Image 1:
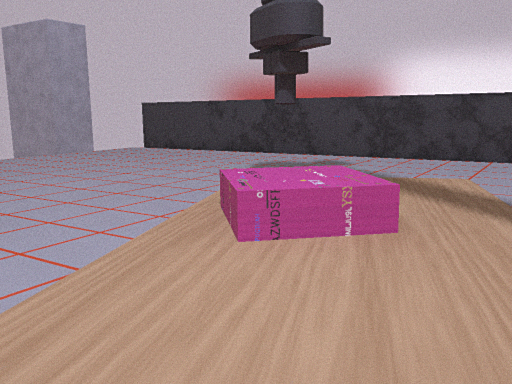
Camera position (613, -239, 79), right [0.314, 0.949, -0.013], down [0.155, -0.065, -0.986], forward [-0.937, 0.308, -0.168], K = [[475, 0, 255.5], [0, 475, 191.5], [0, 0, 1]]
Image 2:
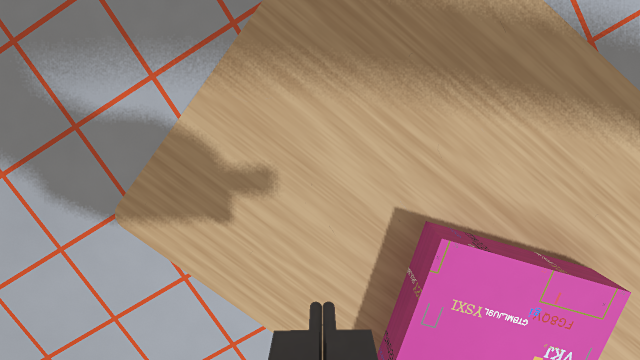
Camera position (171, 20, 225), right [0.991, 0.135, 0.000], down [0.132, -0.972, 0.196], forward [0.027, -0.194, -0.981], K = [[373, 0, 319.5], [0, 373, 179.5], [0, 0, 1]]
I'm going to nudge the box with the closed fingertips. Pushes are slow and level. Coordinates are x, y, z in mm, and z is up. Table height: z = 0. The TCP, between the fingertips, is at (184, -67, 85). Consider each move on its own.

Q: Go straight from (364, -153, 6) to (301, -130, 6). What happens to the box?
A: It slides, and turns clockwise by about 20° (seen from above).

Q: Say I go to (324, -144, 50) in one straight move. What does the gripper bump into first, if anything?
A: Nothing

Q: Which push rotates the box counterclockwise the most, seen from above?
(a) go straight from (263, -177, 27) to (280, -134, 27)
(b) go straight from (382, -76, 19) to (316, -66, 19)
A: (b)

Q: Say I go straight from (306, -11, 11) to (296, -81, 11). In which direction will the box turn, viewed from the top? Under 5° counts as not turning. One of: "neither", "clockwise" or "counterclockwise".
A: neither

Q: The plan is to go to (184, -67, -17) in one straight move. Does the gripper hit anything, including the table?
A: Yes.

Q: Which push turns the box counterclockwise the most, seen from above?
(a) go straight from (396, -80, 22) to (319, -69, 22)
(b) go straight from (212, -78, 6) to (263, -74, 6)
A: (a)

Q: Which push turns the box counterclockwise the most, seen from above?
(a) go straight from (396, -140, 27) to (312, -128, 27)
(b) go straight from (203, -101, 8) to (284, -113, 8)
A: (b)

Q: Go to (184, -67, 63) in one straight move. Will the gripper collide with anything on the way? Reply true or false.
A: false
